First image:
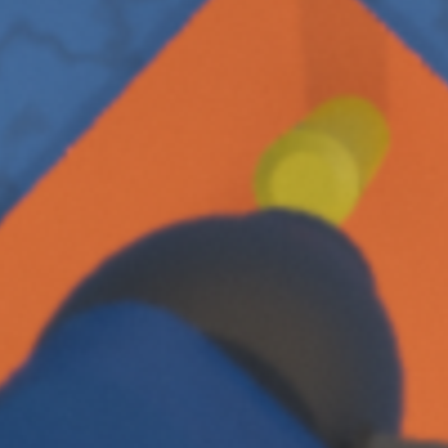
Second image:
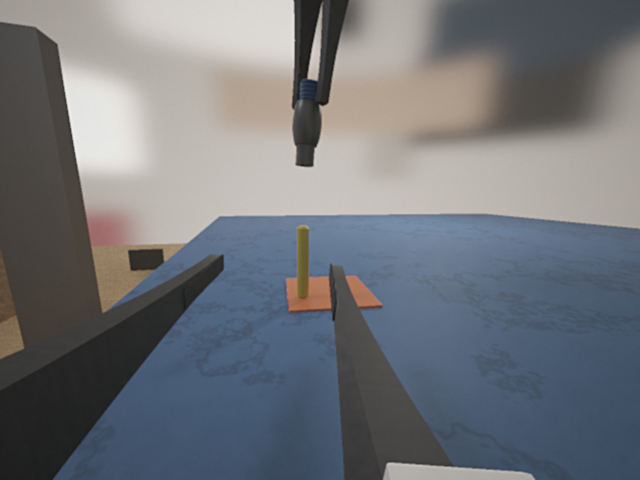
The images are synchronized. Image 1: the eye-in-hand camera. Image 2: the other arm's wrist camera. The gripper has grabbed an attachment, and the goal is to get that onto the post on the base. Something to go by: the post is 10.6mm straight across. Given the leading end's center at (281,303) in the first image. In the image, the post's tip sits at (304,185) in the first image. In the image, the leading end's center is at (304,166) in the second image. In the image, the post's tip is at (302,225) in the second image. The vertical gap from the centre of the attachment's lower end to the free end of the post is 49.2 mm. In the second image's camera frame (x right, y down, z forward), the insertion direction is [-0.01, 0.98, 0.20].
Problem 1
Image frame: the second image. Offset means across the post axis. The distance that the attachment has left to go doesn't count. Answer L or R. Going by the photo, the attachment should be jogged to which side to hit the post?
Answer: L
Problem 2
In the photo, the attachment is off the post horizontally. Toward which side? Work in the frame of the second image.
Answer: The right side
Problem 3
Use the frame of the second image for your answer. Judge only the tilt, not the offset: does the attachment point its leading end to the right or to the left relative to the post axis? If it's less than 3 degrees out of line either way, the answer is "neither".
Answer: Left
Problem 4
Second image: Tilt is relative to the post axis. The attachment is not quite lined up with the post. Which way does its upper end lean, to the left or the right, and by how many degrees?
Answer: To the right, 4°
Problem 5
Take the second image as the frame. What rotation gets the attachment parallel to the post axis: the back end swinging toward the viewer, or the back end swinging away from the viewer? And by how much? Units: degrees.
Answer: Toward, 2 degrees
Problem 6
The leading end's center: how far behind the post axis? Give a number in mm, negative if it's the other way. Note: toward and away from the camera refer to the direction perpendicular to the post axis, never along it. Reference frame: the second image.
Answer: 5
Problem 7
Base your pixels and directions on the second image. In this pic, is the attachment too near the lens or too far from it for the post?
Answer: Too far
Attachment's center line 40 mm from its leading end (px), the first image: (196,441)
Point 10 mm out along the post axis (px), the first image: (295,195)
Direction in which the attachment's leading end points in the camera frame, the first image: [0.01, -0.19, 0.98]
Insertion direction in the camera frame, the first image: [-0.02, -0.13, 0.99]
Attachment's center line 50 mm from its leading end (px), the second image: (308,101)
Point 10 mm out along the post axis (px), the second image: (303,214)
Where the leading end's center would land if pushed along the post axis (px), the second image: (304,225)
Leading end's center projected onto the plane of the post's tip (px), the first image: (329,230)
